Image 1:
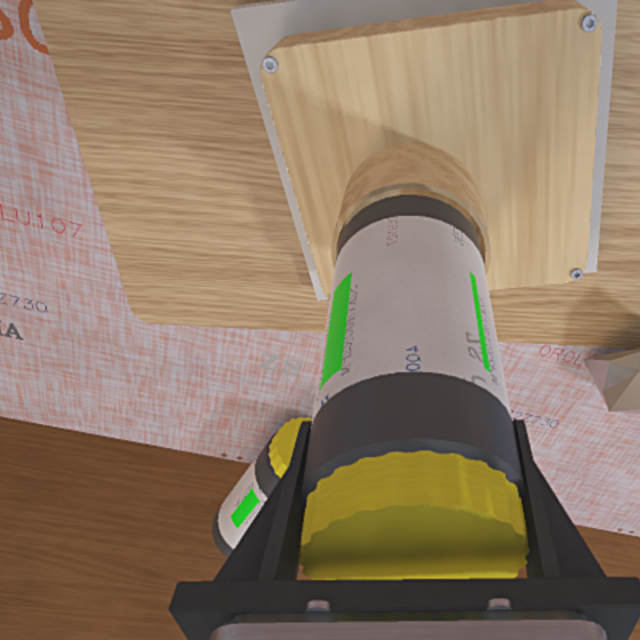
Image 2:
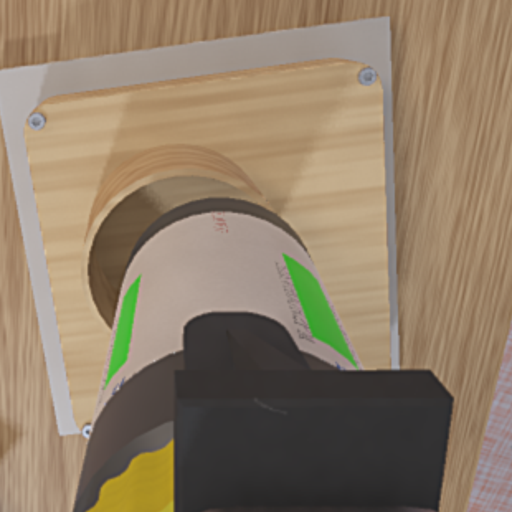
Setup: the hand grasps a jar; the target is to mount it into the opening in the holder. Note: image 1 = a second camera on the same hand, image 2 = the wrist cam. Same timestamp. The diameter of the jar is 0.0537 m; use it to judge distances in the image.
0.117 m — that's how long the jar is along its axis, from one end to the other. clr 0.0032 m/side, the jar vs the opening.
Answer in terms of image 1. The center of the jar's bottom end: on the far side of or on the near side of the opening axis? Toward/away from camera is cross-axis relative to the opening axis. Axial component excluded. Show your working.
Image 1: leading end at (409, 254), opening at (411, 257)
Image 2: leading end at (218, 284), opening at (186, 271)
Let g be the gap along the axis, d the offset away from image 1's camera, and s the offset to the right in image 1
s ≈ -0.7 mm
In image 1 it looks -1.1 mm out along the axis: 0.52 g + 0.85 d = -1.1
In image 2 it looks 8.1 mm across the axis (right is positive): -0.96 d - 0.27 s = 8.1
Solving: g = 11.4 mm, d = -8.2 mm
=> Near side
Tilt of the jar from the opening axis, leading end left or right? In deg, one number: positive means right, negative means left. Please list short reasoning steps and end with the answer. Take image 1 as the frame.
Leading end at (409, 254)
50 mm back along its center line: (411, 349)
If it were straight, that would be at (406, 339)
The difference has a component of 5.3 px right
At about 3.23 px/mm, that's 5.3 / 3.23 = 1.6 mm
Its back end leans asin(1.6 / 50) = 2° that way, so its leading end points left
=> -2
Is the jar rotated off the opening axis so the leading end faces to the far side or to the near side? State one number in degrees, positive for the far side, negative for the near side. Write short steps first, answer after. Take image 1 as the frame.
Leading end at (409, 254)
50 mm back along its center line: (411, 349)
If it were straight, that would be at (406, 339)
The difference has a component of 9.7 px to the far side
At about 2.46 px/mm, that's 9.7 / 2.46 = 3.9 mm
Its back end leans asin(3.9 / 50) = 4° that way, so its leading end points to the near side
=> -4
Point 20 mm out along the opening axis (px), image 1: (410, 285)
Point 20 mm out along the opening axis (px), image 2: (192, 297)
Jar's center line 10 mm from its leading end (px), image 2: (219, 299)
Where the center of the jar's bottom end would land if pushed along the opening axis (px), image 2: (213, 270)
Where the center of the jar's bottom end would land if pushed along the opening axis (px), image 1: (410, 239)
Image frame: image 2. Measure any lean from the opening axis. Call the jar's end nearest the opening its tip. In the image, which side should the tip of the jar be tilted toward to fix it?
Left
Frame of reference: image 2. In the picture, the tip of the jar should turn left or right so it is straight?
left
